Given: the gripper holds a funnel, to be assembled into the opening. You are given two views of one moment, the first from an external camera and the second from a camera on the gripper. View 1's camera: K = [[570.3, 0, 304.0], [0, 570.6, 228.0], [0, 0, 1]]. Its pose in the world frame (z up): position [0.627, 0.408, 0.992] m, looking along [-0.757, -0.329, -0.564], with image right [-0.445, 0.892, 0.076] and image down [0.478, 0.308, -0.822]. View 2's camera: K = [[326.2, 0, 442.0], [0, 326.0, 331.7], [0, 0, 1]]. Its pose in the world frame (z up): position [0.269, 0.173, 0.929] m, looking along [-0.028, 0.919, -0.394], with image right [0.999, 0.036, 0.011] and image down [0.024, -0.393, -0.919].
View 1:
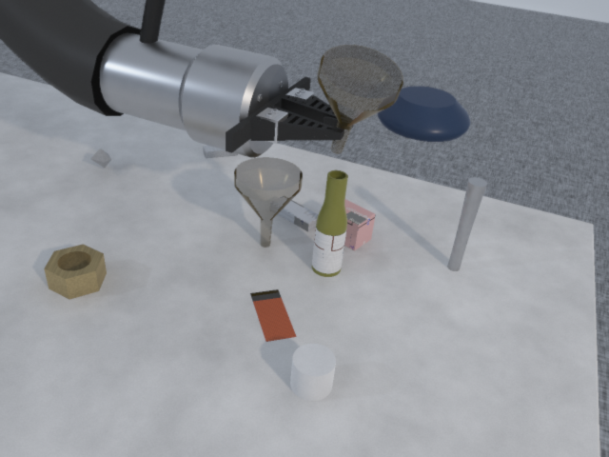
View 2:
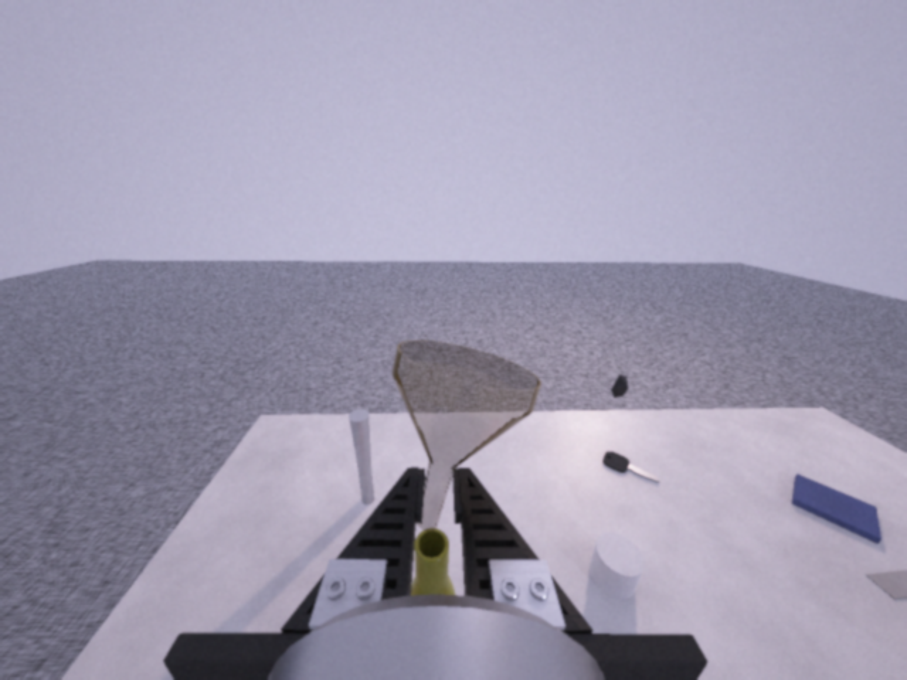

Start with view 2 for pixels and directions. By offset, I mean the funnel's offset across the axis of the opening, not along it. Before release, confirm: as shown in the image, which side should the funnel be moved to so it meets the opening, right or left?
Right
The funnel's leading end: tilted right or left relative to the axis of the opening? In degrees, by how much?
Left, 13.3°
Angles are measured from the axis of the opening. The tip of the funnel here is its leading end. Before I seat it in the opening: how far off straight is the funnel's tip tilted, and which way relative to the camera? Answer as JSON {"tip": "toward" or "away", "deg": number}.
{"tip": "toward", "deg": 13.0}
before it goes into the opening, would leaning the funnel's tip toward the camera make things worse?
yes
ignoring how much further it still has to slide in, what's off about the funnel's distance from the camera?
it's too close
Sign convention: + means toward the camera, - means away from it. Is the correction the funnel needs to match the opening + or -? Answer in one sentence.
The correction is -.
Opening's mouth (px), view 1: [337, 174]
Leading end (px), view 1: [336, 149]
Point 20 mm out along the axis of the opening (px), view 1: [340, 151]
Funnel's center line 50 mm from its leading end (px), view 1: [353, 98]
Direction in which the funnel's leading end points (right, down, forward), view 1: [-0.19, 0.61, 0.77]
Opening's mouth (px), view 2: [431, 543]
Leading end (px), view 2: [426, 523]
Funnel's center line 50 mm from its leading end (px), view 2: [454, 415]
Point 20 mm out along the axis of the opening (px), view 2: [431, 513]
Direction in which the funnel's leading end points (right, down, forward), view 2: [-0.23, 0.96, 0.16]
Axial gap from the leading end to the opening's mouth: 19.5 mm
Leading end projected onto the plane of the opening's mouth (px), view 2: [427, 552]
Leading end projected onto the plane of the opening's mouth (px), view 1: [333, 172]
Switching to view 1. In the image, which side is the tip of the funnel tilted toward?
Left
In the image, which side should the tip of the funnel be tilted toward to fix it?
Right
